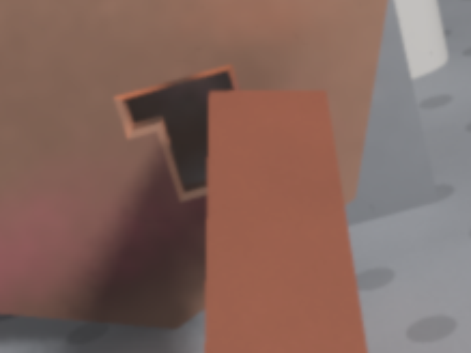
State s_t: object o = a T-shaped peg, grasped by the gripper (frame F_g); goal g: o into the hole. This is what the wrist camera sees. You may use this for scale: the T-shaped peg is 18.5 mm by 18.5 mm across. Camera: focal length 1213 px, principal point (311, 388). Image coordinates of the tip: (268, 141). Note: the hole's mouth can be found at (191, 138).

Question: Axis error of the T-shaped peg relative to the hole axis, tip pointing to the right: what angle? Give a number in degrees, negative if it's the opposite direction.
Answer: 1

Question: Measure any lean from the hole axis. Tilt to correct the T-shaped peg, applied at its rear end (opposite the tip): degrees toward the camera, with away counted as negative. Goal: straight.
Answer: 8°

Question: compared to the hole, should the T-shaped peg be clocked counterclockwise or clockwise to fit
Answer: counterclockwise

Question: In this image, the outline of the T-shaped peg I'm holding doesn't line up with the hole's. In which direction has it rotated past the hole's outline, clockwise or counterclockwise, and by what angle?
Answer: Clockwise, 15°.

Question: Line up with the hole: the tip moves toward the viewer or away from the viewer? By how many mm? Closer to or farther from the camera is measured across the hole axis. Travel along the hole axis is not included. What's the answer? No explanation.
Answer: Away, 3 mm

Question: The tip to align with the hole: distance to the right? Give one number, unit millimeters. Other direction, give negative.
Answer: -13

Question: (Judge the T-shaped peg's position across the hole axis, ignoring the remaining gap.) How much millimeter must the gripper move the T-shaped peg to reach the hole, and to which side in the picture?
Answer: 13 mm to the left
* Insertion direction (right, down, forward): [-0.08, -0.50, 0.86]
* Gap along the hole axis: 12 mm
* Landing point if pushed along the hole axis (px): (264, 118)
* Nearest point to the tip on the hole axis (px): (190, 162)
